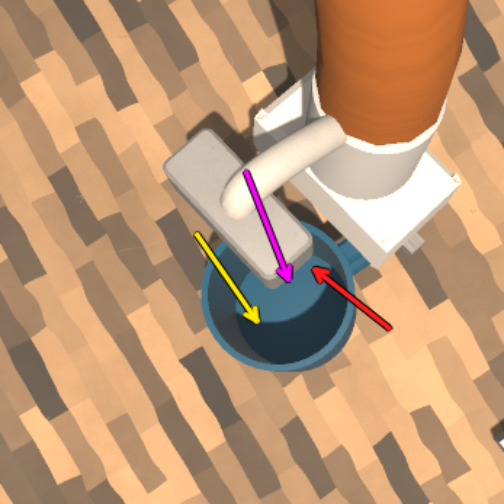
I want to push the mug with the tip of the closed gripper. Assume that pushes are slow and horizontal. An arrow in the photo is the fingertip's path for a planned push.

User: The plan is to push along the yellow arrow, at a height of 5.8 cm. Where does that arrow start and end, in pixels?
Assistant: From (196, 234) to (256, 320)

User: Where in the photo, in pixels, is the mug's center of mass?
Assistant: (296, 297)

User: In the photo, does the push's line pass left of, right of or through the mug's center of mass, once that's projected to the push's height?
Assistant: Left of it

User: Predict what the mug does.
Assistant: It slides, and turns counterclockwise by about 25° (seen from above).
